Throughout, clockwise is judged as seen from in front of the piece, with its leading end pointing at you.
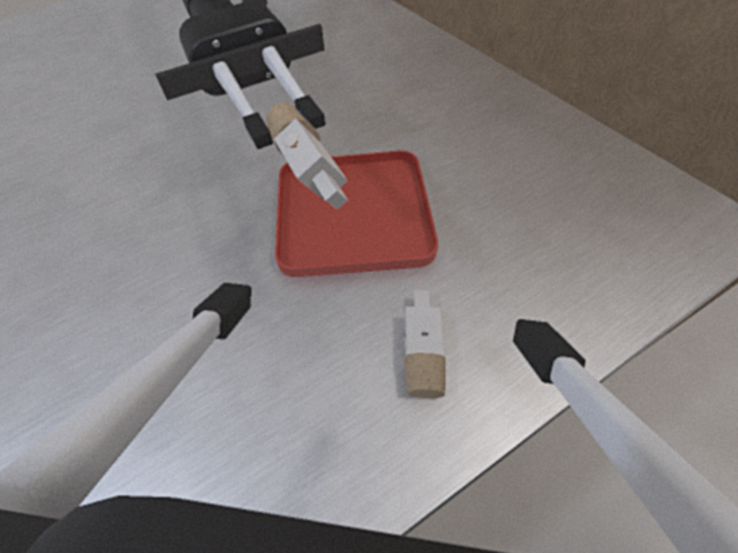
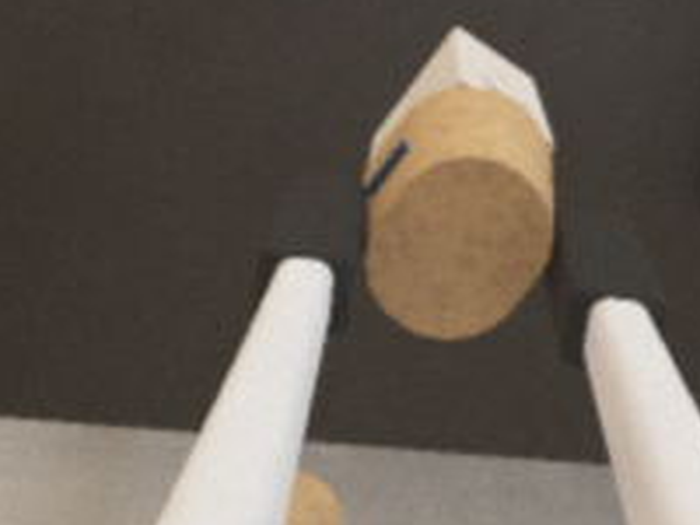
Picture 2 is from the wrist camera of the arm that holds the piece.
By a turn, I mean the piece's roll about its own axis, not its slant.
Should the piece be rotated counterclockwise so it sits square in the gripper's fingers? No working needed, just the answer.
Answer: No
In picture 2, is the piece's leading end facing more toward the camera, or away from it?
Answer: Away
